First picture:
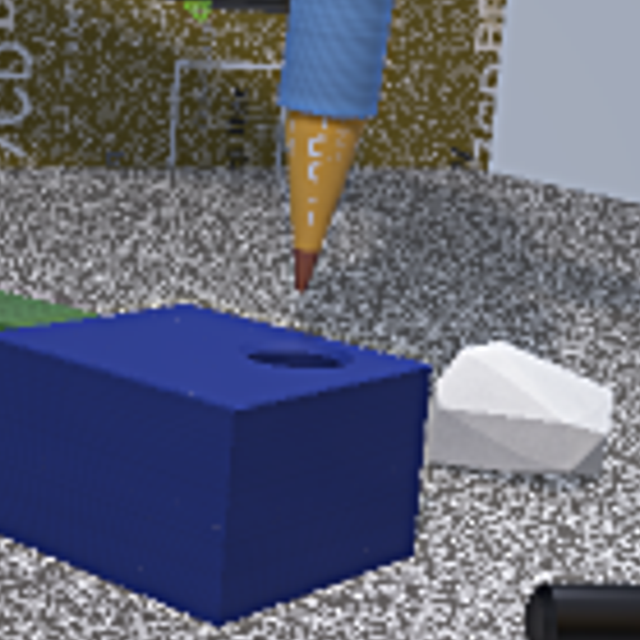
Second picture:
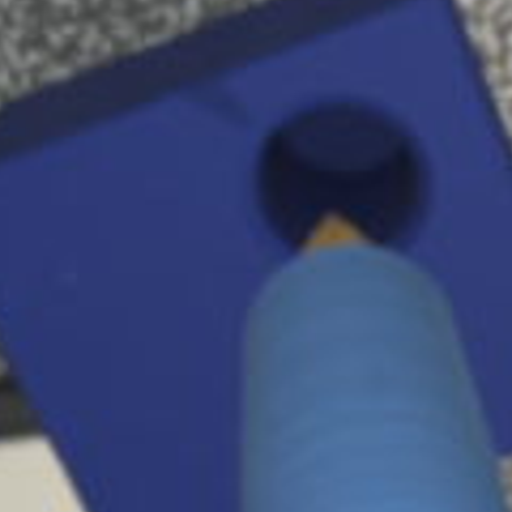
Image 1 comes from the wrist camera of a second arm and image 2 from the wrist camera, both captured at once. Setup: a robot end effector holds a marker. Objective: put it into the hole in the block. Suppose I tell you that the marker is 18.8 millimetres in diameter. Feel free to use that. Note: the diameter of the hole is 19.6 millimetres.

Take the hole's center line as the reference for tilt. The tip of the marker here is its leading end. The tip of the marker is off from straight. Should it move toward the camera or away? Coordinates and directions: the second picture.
toward

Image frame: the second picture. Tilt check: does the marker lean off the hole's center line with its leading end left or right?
left
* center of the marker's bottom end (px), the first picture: (300, 292)
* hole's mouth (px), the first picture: (295, 354)
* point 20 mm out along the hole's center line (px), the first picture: (303, 253)
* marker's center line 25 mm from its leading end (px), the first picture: (318, 165)
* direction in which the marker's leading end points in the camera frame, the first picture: [-0.12, 0.96, 0.26]
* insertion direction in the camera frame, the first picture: [-0.06, 0.98, 0.20]
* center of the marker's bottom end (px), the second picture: (332, 222)
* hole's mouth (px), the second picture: (335, 187)
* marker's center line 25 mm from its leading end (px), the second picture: (343, 301)
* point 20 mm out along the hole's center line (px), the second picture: (329, 245)
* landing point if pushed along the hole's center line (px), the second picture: (335, 187)
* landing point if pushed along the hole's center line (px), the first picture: (295, 354)
